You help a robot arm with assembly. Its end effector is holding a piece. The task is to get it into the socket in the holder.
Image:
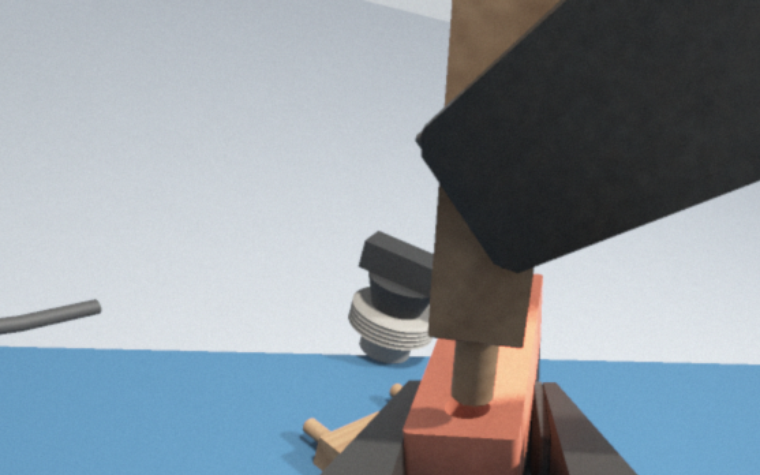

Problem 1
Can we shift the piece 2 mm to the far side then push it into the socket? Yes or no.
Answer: No. Tilt the piece's back end 6° left, pivoting on its leading end. Turn it 2° clockwise, as seen from its back end. Then make that move, and push it straight in.

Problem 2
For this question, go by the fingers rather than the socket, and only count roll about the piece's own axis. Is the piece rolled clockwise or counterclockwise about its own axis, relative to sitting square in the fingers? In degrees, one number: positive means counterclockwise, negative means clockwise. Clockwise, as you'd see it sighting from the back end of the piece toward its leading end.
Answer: -2
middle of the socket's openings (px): (485, 338)
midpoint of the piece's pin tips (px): (484, 328)
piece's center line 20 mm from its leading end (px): (497, 209)
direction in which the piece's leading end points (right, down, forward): [-0.11, 0.86, 0.50]
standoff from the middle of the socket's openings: 3 mm
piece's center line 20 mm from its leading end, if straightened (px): (484, 208)
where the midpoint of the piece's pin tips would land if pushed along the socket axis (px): (484, 345)
